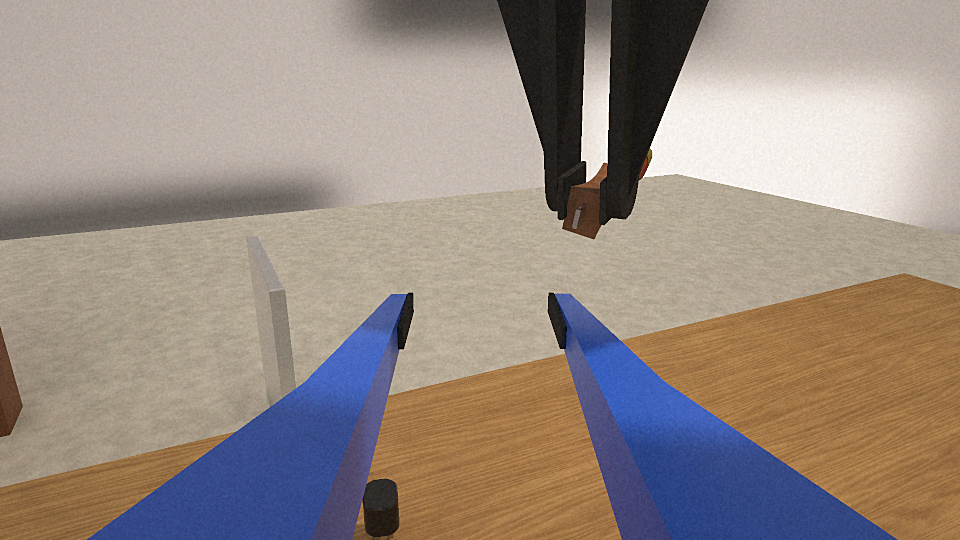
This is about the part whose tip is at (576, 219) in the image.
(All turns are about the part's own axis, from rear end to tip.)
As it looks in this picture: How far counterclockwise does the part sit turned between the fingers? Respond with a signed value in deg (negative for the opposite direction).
-11.6

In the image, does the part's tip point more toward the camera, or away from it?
toward
